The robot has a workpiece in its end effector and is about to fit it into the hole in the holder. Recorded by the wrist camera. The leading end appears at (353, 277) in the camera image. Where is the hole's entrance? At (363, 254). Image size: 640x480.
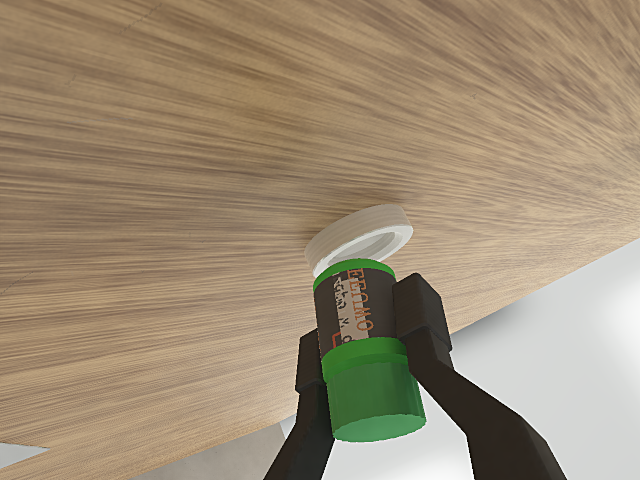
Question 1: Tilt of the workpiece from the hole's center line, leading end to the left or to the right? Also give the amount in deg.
12° right
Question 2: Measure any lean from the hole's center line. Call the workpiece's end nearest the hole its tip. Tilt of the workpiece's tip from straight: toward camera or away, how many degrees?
Away, 18°
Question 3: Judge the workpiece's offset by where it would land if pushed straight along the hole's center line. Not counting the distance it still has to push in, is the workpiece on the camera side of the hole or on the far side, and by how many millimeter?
On the camera side, 34.1 mm.
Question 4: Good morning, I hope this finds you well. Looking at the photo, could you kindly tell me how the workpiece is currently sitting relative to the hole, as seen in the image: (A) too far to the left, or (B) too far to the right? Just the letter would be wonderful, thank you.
A
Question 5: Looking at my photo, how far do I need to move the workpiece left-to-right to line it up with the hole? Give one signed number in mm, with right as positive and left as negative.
+6.2 mm
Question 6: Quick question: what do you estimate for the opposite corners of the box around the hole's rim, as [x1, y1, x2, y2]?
[329, 235, 397, 272]
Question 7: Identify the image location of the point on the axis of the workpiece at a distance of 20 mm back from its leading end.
(364, 342)
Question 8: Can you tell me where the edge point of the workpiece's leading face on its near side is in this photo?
(346, 259)
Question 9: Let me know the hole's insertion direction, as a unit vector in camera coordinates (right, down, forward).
[-0.38, -0.86, 0.33]
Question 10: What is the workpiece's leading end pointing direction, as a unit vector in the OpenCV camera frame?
[-0.11, -0.81, 0.58]
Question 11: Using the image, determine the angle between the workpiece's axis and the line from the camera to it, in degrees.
59
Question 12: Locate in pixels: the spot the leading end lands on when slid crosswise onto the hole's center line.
(381, 291)
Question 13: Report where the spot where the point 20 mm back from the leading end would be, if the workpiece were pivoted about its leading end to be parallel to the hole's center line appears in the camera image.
(382, 342)
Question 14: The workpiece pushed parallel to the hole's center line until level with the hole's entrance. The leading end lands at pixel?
(332, 232)
